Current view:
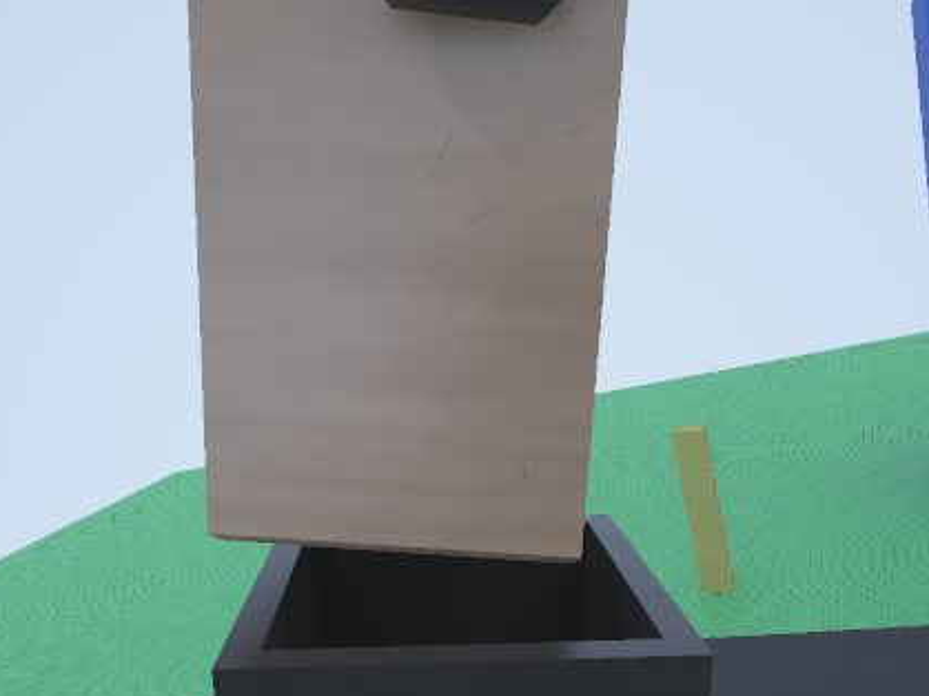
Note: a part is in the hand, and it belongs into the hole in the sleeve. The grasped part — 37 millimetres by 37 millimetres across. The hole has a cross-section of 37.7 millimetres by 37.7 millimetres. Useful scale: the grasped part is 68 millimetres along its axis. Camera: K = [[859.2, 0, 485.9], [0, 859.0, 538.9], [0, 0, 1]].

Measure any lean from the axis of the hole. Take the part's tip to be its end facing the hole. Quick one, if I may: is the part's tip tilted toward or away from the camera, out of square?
Toward
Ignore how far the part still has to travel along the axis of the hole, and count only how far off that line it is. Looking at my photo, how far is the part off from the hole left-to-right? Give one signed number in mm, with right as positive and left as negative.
-4.4 mm
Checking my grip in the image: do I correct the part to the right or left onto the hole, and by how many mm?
Right, 4.4 mm
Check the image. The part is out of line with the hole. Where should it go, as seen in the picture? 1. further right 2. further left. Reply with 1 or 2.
1
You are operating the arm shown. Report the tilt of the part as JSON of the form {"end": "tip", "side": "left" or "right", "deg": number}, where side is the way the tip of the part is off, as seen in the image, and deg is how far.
{"end": "tip", "side": "left", "deg": 3}
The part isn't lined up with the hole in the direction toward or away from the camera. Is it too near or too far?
Too far
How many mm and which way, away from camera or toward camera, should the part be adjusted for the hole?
6.9 mm toward the camera.
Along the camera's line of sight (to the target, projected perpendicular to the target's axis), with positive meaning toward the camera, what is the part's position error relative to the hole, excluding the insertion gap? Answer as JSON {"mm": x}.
{"mm": -6.9}
